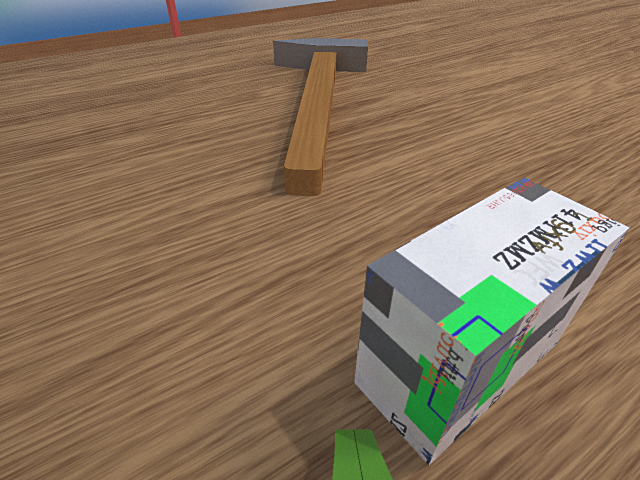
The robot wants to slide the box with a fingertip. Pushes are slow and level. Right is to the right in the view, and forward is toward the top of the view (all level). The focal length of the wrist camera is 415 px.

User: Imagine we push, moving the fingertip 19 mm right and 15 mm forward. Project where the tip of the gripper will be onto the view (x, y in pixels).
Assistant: (409, 391)

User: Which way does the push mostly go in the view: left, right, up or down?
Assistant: right

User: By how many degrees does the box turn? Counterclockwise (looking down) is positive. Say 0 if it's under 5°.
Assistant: 0
